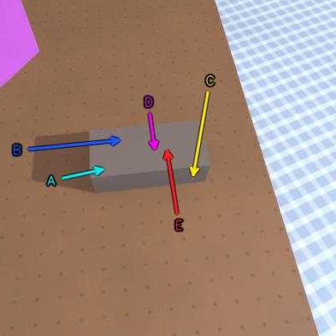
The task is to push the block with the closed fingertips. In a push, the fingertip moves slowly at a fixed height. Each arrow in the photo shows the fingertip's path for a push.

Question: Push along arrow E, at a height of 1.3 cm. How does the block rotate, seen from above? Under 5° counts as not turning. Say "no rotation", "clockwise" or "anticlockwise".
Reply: anticlockwise
